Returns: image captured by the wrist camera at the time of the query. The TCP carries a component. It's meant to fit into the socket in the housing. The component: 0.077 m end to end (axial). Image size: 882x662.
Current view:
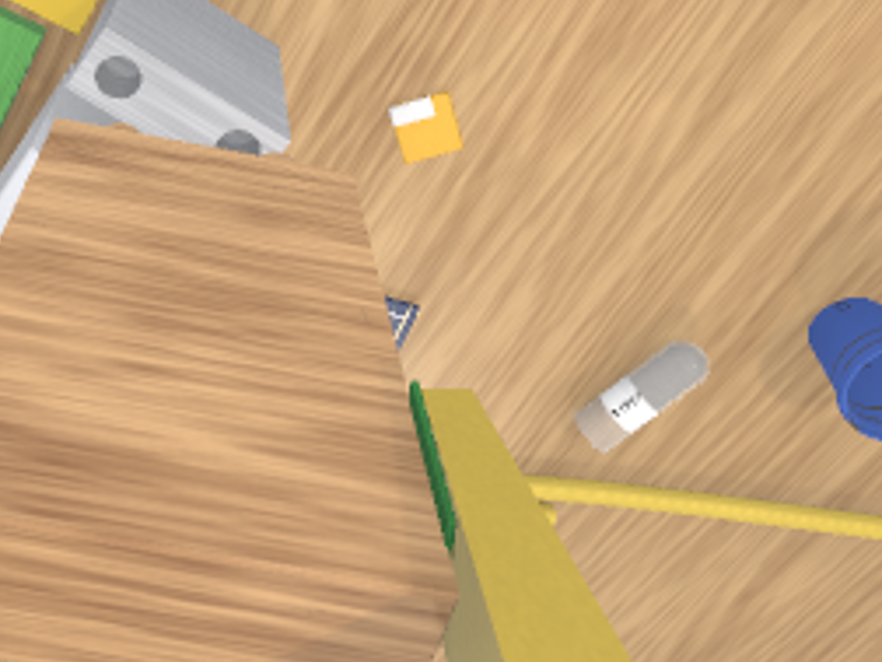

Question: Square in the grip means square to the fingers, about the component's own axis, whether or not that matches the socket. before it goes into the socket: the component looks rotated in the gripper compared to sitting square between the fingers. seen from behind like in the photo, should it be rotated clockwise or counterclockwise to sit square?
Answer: counterclockwise
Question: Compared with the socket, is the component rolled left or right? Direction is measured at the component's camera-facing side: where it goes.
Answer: left
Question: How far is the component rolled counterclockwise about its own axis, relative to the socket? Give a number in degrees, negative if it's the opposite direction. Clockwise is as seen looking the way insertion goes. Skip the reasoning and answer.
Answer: 23
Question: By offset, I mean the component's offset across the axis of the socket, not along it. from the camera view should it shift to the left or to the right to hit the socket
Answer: to the left
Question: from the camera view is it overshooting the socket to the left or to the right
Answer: to the right
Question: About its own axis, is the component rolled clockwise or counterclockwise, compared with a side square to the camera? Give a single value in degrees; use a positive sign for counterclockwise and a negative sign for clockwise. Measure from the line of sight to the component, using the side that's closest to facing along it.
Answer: -6
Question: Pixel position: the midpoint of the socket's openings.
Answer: [178, 114]
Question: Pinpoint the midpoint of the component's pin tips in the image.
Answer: [198, 156]
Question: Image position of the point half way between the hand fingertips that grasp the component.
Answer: [174, 424]
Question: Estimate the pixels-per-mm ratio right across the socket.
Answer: 5.1
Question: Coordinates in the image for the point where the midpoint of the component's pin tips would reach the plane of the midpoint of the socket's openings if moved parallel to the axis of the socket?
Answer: [202, 118]
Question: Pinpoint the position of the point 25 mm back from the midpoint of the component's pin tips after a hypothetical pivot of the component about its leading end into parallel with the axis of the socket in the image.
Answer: [190, 243]
